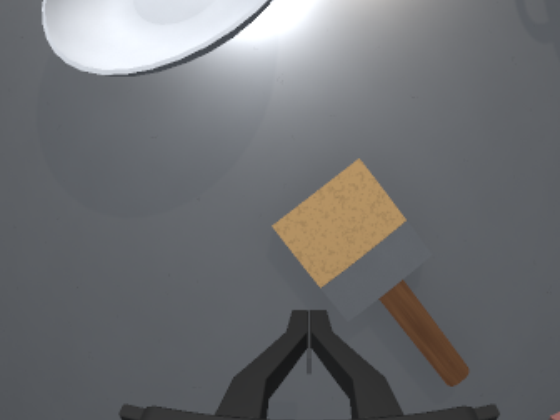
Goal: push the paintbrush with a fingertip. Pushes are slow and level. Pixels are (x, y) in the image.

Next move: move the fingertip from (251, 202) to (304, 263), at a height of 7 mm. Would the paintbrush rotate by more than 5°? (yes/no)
yes
